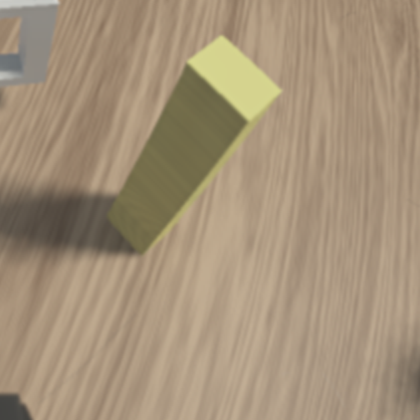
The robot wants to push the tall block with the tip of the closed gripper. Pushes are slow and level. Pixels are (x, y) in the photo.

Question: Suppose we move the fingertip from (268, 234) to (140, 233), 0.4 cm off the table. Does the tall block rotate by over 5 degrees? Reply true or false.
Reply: true
